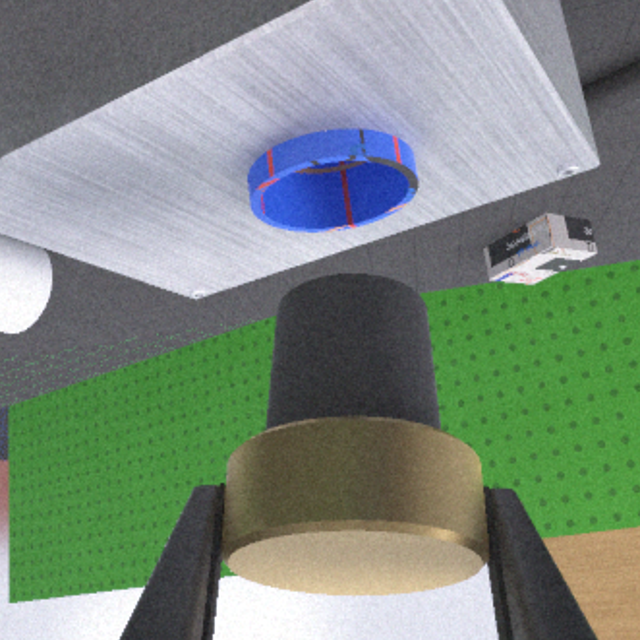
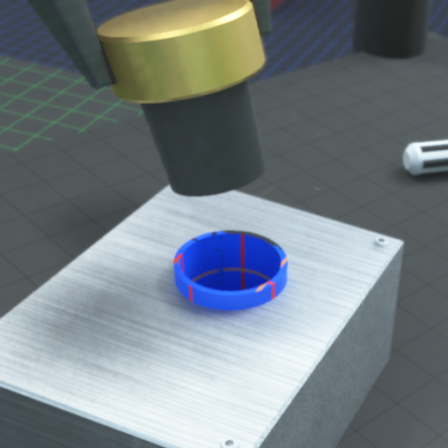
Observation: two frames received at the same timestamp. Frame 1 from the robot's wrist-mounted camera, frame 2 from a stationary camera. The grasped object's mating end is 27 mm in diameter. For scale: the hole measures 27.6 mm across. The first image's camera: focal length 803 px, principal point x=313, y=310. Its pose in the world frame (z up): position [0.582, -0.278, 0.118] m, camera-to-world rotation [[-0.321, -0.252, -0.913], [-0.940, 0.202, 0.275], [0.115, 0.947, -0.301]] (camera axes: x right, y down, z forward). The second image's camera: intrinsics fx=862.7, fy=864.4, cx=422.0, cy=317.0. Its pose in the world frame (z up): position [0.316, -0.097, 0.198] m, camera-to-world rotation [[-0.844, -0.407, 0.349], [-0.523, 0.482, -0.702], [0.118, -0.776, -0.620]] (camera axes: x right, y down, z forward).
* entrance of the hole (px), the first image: x=334, y=197
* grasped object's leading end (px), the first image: x=351, y=315
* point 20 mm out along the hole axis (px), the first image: x=348, y=300
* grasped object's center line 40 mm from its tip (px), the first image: x=354, y=556
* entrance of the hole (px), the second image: x=231, y=261
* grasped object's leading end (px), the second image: x=218, y=175
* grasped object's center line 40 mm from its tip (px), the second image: x=174, y=21
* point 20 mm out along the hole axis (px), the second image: x=229, y=199
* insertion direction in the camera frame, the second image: [-0.12, 0.78, 0.62]
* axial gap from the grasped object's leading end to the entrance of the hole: 24 mm
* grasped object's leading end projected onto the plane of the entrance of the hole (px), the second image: x=221, y=252
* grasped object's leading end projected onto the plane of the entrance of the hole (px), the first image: x=333, y=184
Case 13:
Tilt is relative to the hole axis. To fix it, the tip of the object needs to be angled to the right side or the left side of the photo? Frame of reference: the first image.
It needs to be angled to the left side.
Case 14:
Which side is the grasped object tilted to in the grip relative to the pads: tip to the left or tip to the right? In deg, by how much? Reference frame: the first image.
0.0 deg
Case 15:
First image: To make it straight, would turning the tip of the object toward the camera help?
Yes
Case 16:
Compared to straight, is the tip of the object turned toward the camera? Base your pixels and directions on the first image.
No
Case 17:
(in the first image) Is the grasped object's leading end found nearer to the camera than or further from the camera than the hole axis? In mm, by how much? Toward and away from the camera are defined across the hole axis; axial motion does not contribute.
nearer, 5 mm
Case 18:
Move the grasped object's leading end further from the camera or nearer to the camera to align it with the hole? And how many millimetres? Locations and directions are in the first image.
further, 5 mm
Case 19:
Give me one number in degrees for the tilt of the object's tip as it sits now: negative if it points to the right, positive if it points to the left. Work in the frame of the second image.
-13.1°
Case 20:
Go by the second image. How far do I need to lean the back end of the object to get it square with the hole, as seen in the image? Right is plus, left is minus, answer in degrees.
13.1°
